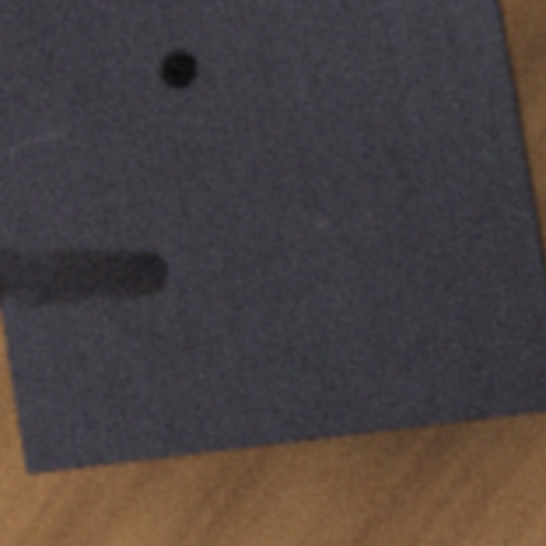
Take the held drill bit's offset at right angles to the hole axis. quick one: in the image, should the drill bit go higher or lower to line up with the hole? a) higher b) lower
a
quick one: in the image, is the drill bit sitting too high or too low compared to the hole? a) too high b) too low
b
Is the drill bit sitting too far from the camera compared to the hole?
No
